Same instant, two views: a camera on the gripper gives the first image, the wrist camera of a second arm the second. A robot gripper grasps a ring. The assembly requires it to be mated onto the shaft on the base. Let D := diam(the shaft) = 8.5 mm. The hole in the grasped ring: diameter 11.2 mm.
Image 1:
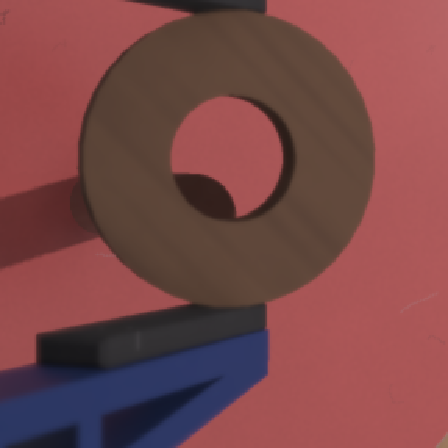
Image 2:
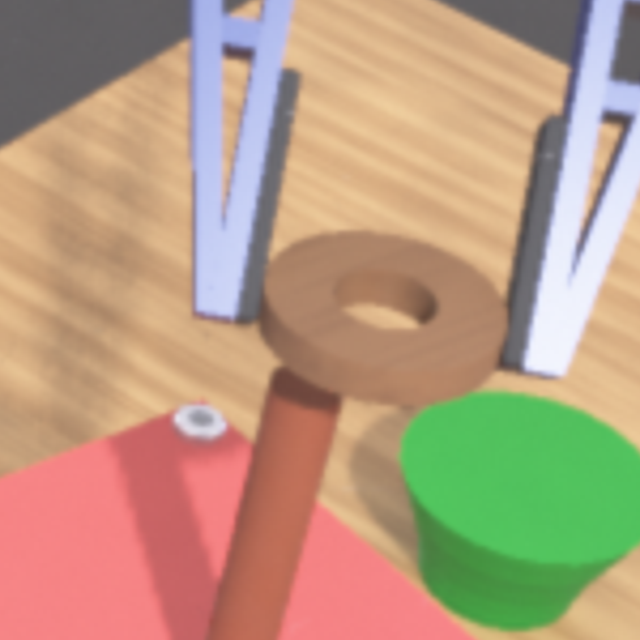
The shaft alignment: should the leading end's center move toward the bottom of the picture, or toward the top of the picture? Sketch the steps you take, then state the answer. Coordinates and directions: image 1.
Leading end at (222, 157), shaft at (193, 217)
Gap along the axis ≈ 8.6 mm
Pushed straight on, it lands at (200, 157)
Its miss has a component of 59.7 px toward the top of the picture
Scale that way ≈ 10.36 px/mm
Offset = 59.7 / 10.36 = 5.8 mm
So: down
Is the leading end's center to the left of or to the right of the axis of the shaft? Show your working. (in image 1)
Leading end at (222, 157), shaft at (193, 217)
Gap along the axis ≈ 8.6 mm
Pushed straight on, it lands at (200, 157)
Its miss has a component of 6.3 px right
Scale that way ≈ 10.13 px/mm
Offset = 6.3 / 10.13 = 0.6 mm
So: right
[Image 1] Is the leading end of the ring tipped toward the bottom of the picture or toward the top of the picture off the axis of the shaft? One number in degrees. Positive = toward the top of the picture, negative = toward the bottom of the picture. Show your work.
Leading end at (222, 157)
10 mm back along its center line: (247, 160)
If it were straight, that would be at (253, 157)
The difference has a component of 2.2 px toward the bottom of the picture
At about 11.89 px/mm, that's 2.2 / 11.89 = 0.2 mm
Its tail end leans asin(0.2 / 10) = 1° that way, so its leading end points toward the top of the picture
So: 1
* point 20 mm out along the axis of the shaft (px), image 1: (250, 227)
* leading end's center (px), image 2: (377, 335)
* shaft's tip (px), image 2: (307, 385)
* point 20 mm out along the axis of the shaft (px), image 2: (346, 235)
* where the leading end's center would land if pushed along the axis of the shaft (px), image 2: (359, 398)
